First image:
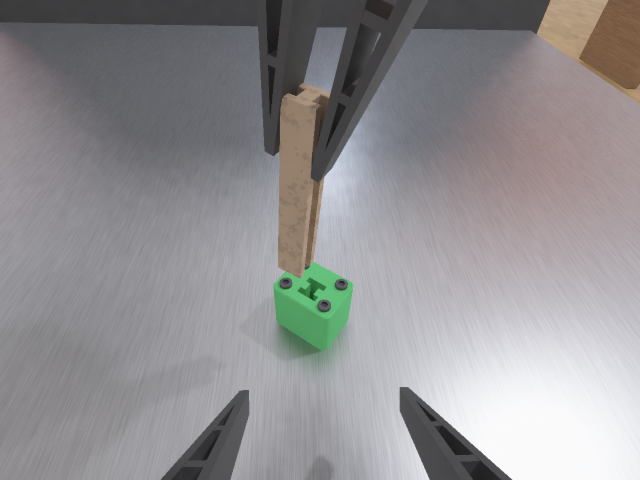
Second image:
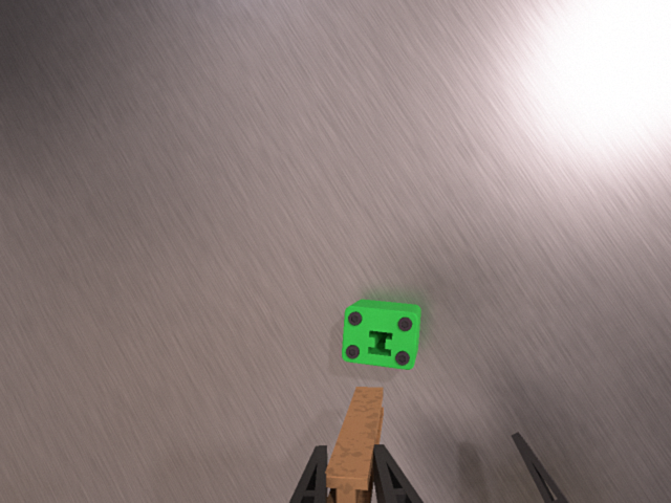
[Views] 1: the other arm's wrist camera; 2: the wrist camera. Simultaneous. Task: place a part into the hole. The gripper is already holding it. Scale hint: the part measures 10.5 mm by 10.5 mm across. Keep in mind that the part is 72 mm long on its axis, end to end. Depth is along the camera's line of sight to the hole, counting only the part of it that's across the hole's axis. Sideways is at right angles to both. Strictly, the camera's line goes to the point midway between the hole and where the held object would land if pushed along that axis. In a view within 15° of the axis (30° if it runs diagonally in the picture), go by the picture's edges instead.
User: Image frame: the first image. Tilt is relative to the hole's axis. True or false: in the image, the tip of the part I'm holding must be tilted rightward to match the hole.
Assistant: True
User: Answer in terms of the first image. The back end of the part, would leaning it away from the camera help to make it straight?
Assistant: Yes
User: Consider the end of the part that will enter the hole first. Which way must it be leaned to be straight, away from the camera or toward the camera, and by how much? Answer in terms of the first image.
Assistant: Toward the camera, 3°
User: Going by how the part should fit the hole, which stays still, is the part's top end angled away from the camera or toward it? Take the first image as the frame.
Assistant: The top end is angled 3 degrees toward the camera.
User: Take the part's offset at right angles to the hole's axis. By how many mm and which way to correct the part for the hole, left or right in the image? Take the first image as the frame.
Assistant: 7.4 mm right
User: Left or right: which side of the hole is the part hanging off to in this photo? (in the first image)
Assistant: left
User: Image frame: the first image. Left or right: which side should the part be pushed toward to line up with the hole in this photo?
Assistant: right
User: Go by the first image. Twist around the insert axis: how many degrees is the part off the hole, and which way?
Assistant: 5°, counterclockwise
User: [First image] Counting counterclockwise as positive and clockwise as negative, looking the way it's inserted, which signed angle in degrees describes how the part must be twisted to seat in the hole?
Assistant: -5°
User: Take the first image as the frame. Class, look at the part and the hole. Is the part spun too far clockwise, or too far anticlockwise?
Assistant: anticlockwise
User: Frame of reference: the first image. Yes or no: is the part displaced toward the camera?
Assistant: Yes
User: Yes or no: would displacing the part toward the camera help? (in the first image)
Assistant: No
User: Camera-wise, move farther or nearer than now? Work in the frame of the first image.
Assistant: Farther
